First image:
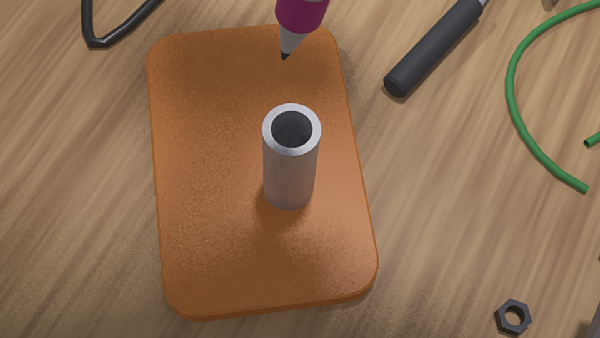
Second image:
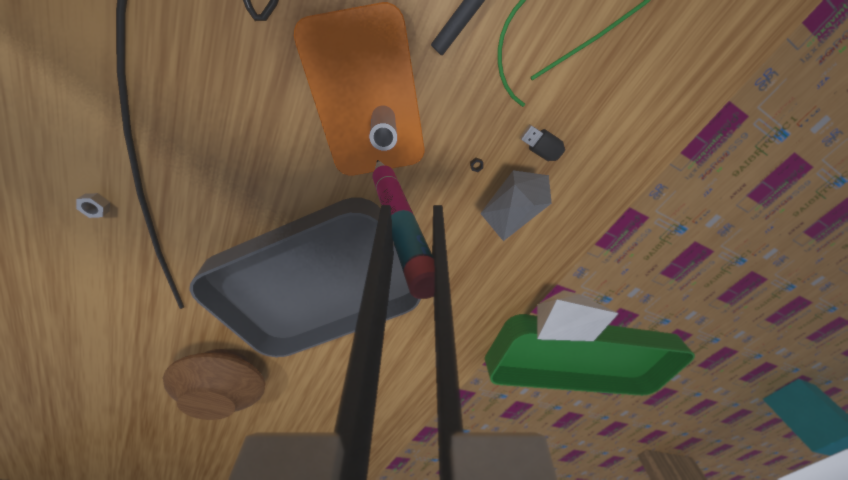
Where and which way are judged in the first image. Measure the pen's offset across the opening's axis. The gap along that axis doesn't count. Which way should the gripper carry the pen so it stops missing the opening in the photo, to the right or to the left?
It should carry it to the right.
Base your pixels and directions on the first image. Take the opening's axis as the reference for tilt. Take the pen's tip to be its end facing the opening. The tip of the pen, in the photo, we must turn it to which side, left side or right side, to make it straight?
right
